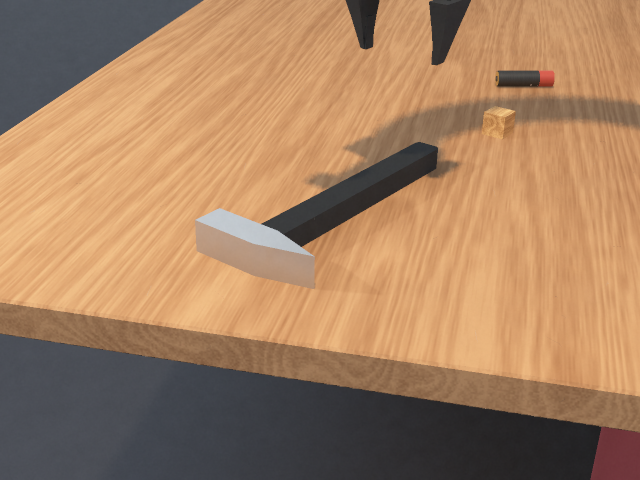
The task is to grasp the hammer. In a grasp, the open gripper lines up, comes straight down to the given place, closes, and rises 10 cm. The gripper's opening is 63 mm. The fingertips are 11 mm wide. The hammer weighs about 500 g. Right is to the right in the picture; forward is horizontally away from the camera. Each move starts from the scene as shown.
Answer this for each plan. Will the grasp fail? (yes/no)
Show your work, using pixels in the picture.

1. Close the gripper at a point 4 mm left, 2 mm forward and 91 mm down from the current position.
Open fingertips: (360, 149) and (421, 167)
Their height above the table: 25 mm
Way in: clear.
Between the pads: nothing. They close 5 mm short of it.
Answer: yes

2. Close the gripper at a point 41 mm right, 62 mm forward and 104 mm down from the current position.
Open fingertips: (404, 138) and (462, 155)
Their height above the table: 12 mm
Way in: clear.
Between the pads: nothing. They close 9 mm to the side of it.
Answer: yes
